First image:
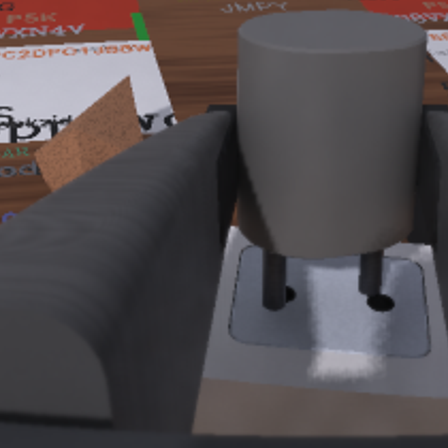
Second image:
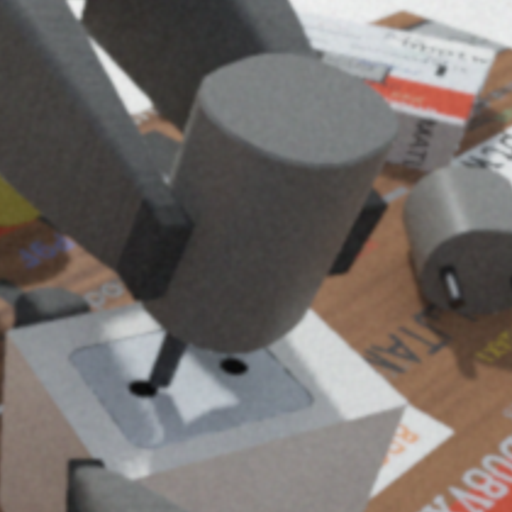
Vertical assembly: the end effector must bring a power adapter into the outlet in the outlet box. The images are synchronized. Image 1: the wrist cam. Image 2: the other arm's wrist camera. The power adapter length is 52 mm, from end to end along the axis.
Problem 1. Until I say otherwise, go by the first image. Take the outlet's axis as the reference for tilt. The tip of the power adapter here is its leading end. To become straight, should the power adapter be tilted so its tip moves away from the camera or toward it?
It should be tilted so its tip moves away from the camera.
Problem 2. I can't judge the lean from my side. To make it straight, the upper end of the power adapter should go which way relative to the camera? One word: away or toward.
toward
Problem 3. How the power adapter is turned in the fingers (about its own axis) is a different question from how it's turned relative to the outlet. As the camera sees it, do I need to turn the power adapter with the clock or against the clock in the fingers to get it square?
with
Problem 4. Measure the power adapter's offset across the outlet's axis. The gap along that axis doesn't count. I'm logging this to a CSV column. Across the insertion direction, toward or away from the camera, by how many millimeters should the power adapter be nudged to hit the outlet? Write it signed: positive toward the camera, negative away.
-2.3
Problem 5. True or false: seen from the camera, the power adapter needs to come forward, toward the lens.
False
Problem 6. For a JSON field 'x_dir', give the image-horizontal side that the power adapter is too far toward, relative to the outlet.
left
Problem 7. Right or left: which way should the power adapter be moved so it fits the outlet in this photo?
right
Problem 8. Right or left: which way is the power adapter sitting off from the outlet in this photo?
left
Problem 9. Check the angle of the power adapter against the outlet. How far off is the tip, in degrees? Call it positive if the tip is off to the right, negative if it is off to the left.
+5°
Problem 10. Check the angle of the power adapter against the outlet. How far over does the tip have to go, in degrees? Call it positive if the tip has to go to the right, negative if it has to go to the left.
-5°
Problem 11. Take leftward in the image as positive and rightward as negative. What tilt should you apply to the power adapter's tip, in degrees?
5°
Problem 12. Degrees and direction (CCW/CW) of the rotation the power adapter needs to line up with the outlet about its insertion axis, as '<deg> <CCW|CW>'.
20 CW
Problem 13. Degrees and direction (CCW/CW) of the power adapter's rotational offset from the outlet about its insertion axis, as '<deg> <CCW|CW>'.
20 CCW
